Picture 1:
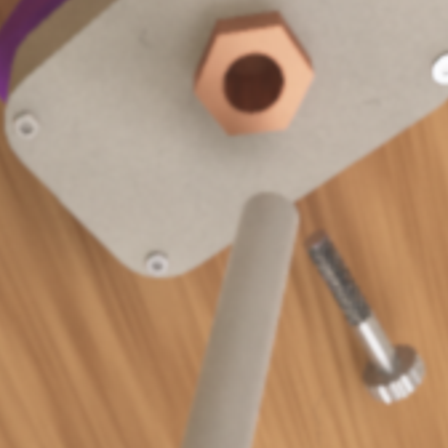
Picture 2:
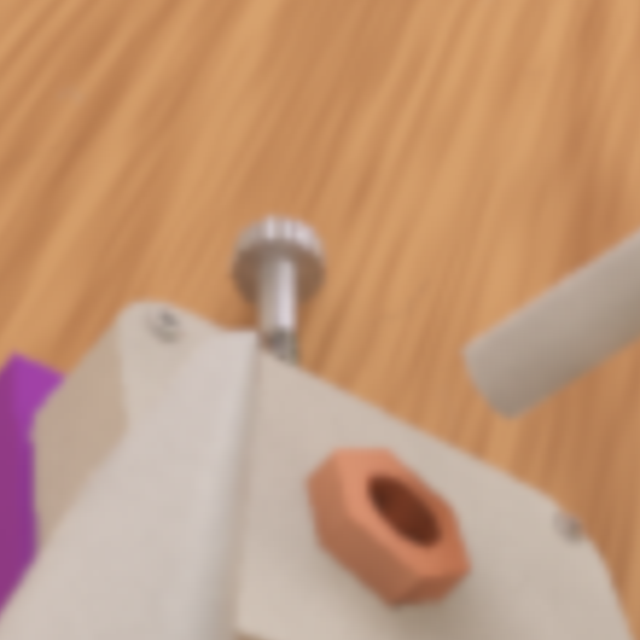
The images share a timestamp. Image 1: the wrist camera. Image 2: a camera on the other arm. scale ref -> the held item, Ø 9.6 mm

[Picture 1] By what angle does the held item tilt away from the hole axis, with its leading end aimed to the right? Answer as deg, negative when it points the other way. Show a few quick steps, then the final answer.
Leading end at (269, 217)
30 mm back along its center line: (240, 342)
If it were straight, that would be at (281, 339)
The difference has a component of 41.5 px to the left
At about 6.76 px/mm, that's 41.5 / 6.76 = 6.1 mm
Its rear end leans asin(6.1 / 30) = 12° that way, so its leading end points to the right
=> 12
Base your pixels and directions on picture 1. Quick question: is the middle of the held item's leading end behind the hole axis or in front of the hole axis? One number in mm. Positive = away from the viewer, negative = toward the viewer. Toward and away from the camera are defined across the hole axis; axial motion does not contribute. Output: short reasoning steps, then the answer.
Picture 1: leading end at (269, 217), hole at (253, 83)
Picture 2: leading end at (491, 382), hole at (404, 510)
Let g be the gap along the axis, d the offset away from picture 1's camera, and s the offset to the right in picture 1
s ≈ 0.4 mm
In picture 1 it looks 20.0 mm out along the axis: 0.48 g + 0.88 d = 20.0
In picture 2 it looks 16.4 mm out along the axis: 0.89 g + 0.45 d - 0.07 s = 16.4
Solving: g = 9.6 mm, d = 17.5 mm
=> 17.5
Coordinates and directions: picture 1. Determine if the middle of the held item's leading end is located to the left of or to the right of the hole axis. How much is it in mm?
Right, 0.4 mm
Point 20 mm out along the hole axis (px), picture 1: (260, 156)
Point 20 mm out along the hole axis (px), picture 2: (533, 380)
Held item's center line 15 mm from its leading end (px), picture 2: (603, 309)
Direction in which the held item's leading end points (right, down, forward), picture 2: [-0.79, 0.52, 0.32]
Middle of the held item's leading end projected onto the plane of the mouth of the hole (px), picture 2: (434, 440)
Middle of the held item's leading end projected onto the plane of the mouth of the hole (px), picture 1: (266, 183)
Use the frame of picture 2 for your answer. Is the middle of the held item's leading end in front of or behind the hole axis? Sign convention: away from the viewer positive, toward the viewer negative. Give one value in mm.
17.2
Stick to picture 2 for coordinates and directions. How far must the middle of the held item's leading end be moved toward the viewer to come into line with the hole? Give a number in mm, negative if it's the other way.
17.2
